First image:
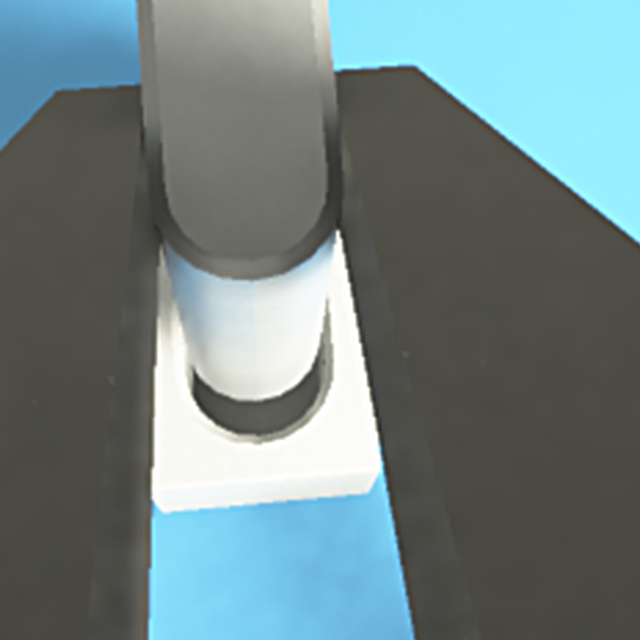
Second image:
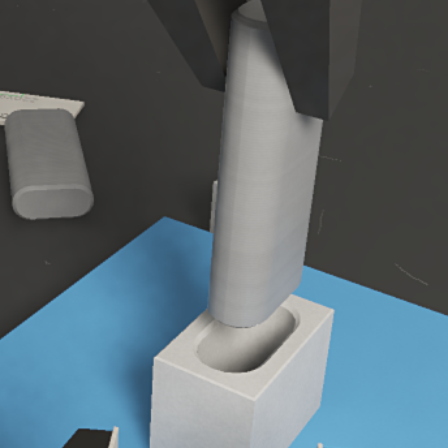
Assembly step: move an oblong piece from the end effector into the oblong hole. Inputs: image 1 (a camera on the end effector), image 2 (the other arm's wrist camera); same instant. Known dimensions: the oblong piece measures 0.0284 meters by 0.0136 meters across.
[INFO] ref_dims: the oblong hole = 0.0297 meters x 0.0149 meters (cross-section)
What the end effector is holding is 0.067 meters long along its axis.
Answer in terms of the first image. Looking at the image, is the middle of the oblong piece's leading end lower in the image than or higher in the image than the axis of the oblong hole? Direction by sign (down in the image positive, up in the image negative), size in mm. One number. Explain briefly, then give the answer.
Tip at (246, 265), oblong hole at (249, 296)
Gap along the axis ≈ 8.5 mm
Pushed straight in, it lands at (248, 280)
Its miss has a component of 15.8 px up in the image
Scale that way ≈ 9.16 px/mm
Offset = 15.8 / 9.16 = 1.7 mm
Answer: -1.7
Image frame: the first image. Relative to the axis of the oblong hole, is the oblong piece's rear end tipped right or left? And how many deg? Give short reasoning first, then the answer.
Tip at (246, 265)
50 mm back along its center line: (241, 141)
If it were straight, that would be at (235, 138)
The difference has a component of 6.1 px right
At about 12.81 px/mm, that's 6.1 / 12.81 = 0.5 mm
Its rear end leans asin(0.5 / 50) = 1° that way, so its tip points left
Answer: 1° right
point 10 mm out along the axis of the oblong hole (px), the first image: (247, 278)
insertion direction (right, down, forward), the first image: [-0.07, 0.25, 0.97]
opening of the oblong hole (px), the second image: (247, 331)
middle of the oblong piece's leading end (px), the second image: (254, 296)
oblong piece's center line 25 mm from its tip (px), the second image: (265, 197)
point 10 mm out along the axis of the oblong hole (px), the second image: (251, 294)
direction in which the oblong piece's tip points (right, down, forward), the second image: [-0.05, 0.87, 0.49]
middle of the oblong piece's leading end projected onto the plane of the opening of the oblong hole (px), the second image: (251, 327)
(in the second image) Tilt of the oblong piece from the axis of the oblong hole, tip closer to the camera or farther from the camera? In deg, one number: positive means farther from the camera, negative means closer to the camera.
0
